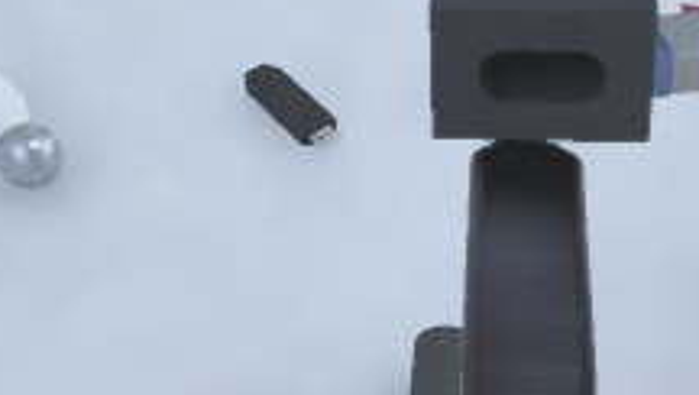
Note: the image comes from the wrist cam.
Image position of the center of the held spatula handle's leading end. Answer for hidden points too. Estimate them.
(526, 150)
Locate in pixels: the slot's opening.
(542, 77)
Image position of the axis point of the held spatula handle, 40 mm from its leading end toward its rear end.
(528, 326)
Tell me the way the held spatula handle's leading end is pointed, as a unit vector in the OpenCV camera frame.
[-0.05, -0.59, 0.81]
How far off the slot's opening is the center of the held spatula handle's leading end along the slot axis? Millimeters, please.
10.2 mm
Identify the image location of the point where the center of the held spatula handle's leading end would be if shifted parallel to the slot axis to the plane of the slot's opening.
(526, 113)
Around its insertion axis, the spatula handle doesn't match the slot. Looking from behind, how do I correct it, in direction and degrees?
Counter-clockwise by 3°
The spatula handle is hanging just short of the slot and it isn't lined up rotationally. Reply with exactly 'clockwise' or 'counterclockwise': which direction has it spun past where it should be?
clockwise
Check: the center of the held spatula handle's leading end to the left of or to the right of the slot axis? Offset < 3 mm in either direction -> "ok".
ok
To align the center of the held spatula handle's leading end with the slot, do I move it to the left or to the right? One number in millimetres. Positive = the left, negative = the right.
-2.4
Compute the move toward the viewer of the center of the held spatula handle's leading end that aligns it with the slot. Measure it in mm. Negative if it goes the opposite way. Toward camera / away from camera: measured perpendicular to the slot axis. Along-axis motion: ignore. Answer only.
+5.8
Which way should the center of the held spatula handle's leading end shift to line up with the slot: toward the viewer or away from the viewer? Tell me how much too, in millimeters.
Toward, 5.8 mm
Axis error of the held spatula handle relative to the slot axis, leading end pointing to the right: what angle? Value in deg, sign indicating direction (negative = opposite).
0
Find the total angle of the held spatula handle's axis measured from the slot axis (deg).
0 deg
